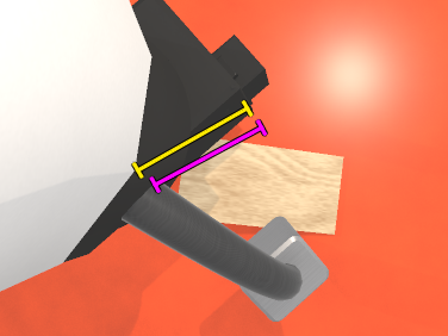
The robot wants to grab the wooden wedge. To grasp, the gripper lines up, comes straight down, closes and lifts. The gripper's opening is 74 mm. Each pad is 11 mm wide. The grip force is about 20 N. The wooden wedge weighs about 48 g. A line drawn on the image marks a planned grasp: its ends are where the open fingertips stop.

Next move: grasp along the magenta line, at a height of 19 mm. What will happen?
It slips out of the fingers as they lift.
